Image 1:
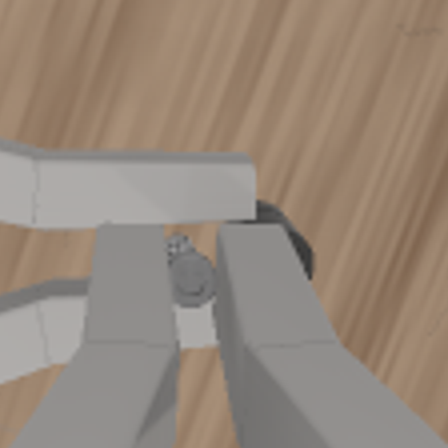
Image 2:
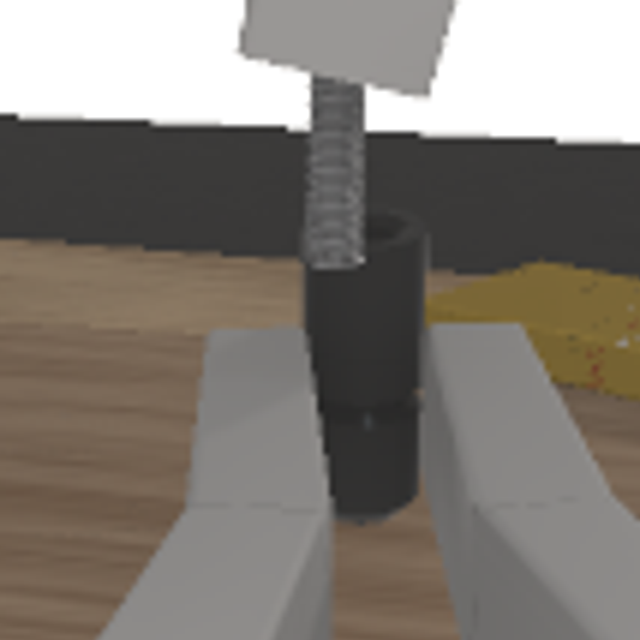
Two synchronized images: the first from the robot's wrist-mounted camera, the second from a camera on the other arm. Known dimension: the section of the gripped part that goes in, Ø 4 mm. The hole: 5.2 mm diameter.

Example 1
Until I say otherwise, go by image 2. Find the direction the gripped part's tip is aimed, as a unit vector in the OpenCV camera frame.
[0.02, 0.91, 0.42]

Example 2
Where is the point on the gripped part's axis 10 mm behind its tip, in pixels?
[336, 123]

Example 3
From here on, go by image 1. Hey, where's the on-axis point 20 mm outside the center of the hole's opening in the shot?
[302, 299]

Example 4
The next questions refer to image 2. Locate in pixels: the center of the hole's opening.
[365, 226]

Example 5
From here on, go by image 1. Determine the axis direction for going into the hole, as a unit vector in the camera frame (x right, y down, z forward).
[0.01, -0.22, 0.98]

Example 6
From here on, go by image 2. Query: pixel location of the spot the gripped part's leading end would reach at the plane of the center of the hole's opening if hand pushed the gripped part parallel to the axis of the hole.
[334, 289]

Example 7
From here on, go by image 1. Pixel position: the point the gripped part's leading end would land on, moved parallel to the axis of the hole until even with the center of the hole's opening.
[176, 245]

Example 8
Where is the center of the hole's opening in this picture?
[278, 264]

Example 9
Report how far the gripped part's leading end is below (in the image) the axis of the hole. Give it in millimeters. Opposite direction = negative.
-2.5

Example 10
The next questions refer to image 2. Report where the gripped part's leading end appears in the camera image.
[334, 261]

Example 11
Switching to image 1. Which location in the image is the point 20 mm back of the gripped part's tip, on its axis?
[190, 282]

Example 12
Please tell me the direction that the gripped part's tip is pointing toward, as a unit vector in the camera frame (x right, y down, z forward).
[0.01, -0.22, 0.98]

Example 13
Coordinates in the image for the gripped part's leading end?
[178, 248]
